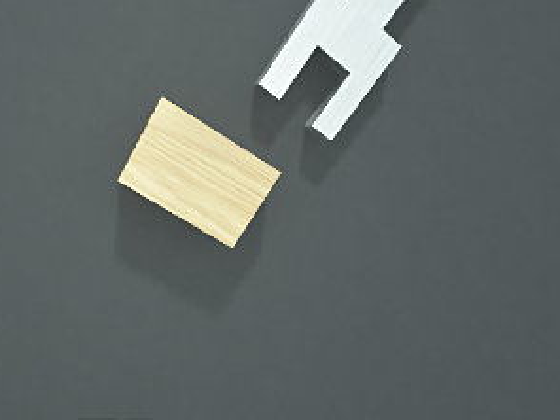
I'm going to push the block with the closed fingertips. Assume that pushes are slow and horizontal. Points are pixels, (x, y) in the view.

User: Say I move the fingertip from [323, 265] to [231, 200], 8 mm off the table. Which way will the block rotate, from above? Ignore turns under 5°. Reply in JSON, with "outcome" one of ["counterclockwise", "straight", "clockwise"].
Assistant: {"outcome": "straight"}
